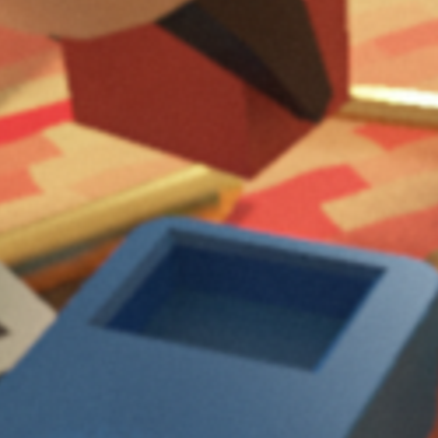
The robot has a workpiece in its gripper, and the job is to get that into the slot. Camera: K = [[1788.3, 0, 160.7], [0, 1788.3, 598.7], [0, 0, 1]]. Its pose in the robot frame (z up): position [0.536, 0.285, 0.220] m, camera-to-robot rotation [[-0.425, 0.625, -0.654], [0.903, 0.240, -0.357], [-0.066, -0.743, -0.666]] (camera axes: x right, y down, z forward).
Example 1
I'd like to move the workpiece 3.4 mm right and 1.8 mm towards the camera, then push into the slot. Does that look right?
Not yet. Tilt the workpiece's top 2 degrees right and 3 degrees away from the camera, pivoting on its lower end. Roll it 13 degrees counterclockwise, as seen from its top. Then make that move, and slide it straight in.

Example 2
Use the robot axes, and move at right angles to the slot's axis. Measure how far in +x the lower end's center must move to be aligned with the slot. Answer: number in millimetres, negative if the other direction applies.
0.2

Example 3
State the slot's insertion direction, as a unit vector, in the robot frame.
[0.00, 0.00, -1.00]

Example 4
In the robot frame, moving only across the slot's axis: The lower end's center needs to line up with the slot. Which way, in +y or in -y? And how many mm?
3.9 mm +y

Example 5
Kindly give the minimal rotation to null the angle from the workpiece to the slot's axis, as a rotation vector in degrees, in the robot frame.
[-1, -4, 0]
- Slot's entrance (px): (239,296)
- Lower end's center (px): (211,112)
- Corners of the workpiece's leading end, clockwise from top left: (72,124), (175,49), (351,100), (251,183)
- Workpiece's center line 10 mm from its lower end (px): (206,60)
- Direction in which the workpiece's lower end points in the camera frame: [0.10, 0.70, 0.70]
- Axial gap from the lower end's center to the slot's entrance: 36.3 mm
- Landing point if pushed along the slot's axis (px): (220,292)
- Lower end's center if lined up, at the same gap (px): (231,116)
